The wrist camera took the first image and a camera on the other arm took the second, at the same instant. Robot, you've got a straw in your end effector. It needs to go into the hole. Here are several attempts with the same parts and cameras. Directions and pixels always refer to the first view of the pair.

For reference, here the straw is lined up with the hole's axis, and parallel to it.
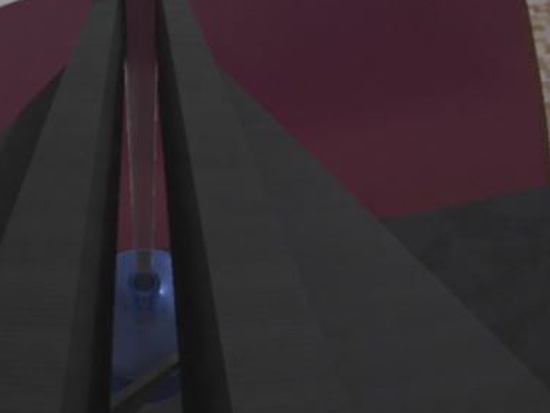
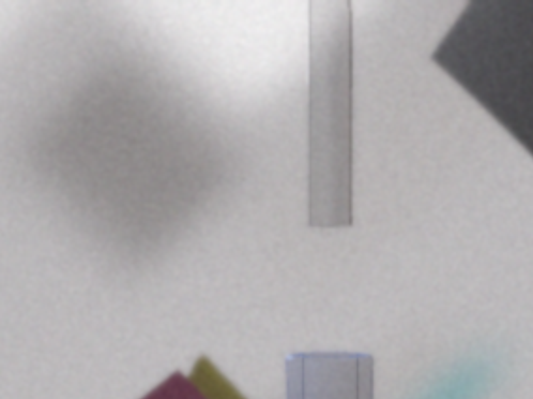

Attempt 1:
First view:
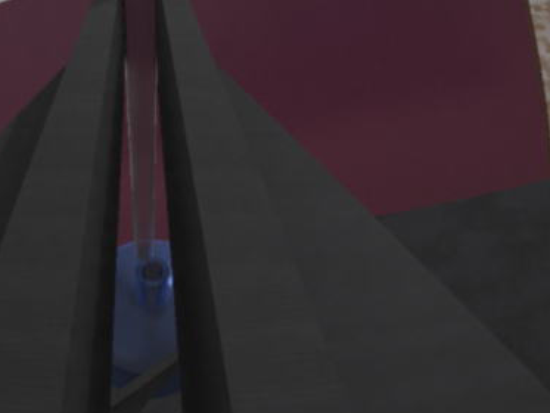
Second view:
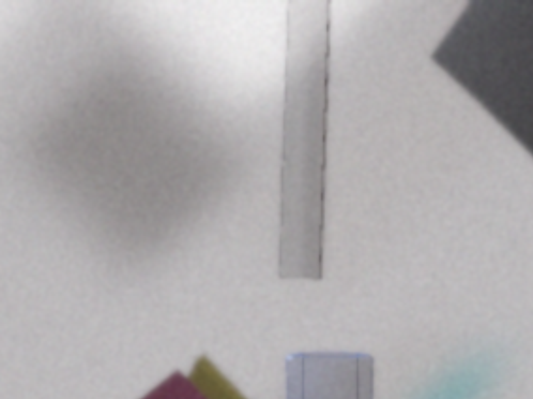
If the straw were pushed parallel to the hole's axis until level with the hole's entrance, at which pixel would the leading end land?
(144, 263)
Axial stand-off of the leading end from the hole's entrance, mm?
10.8 mm

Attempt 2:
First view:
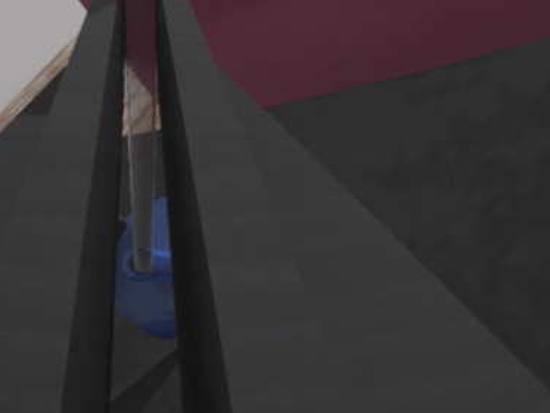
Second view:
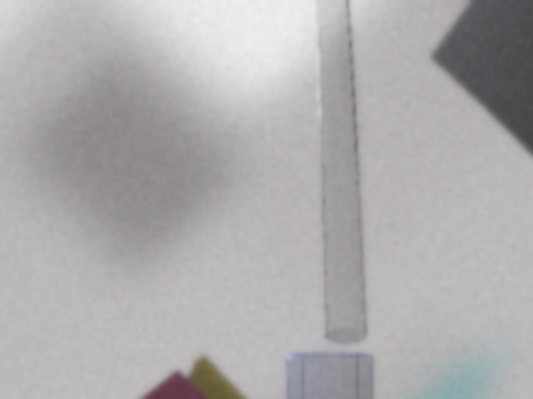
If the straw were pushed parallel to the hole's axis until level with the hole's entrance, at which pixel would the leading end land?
(146, 265)
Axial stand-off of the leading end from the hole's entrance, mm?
2.5 mm

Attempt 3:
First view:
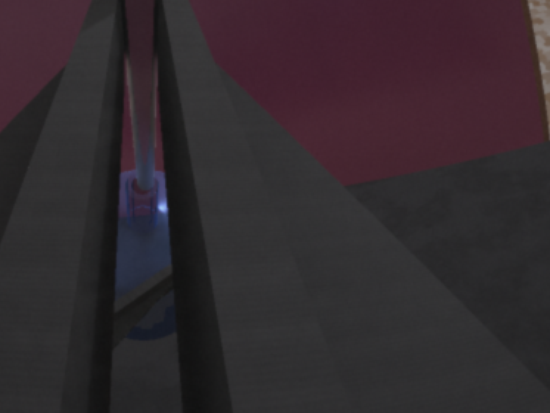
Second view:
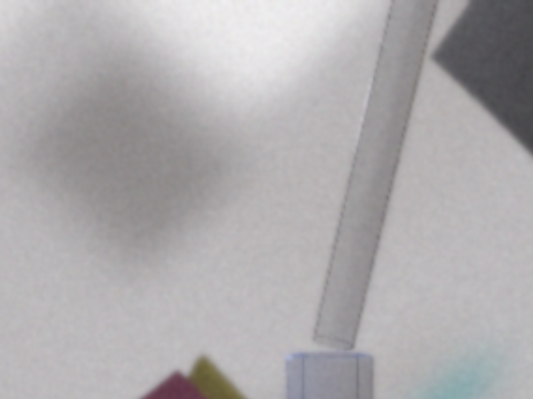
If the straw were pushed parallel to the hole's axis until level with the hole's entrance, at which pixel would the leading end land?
(145, 184)
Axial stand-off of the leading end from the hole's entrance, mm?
1.6 mm
